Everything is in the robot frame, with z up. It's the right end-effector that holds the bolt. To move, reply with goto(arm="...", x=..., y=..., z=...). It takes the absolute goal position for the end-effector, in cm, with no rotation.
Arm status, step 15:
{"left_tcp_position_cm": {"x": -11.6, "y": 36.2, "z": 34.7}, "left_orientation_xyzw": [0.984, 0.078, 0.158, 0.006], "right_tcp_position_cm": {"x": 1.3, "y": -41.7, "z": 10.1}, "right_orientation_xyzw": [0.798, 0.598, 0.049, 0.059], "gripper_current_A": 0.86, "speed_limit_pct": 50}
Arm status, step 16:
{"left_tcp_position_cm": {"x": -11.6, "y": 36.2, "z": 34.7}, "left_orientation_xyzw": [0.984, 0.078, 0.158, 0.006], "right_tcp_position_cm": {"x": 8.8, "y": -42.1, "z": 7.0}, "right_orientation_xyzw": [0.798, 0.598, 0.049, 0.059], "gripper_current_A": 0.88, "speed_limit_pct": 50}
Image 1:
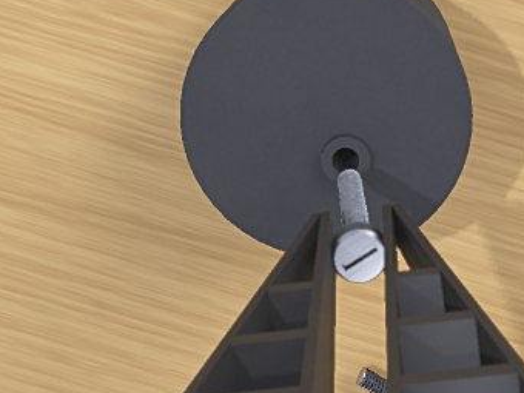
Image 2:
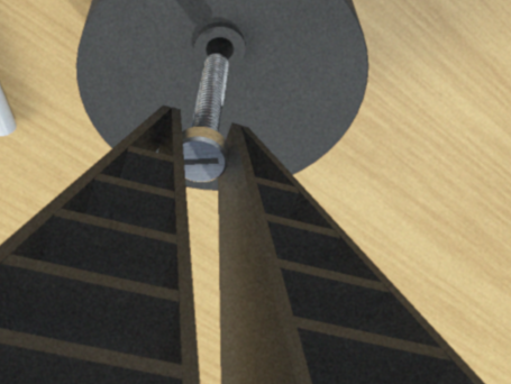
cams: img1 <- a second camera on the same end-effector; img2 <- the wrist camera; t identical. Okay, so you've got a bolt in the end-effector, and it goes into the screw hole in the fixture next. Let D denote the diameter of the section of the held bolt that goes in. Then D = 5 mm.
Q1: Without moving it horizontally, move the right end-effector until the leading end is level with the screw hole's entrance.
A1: goto(arm="right", x=8.8, y=-42.1, z=6.2)
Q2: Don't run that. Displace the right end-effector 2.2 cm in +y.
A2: goto(arm="right", x=8.8, y=-39.9, z=7.0)
